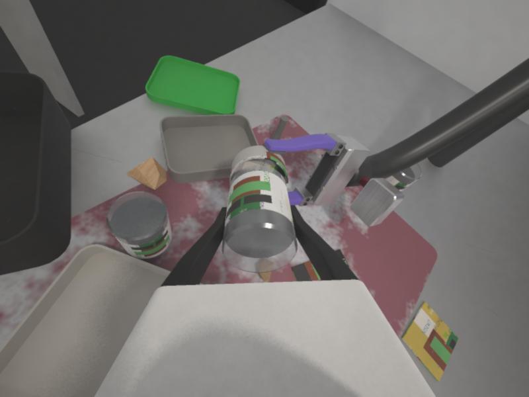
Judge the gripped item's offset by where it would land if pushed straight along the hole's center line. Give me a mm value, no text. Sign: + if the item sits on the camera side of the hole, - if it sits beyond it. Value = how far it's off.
2.3
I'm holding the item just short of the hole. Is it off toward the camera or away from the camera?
It's off toward the camera.
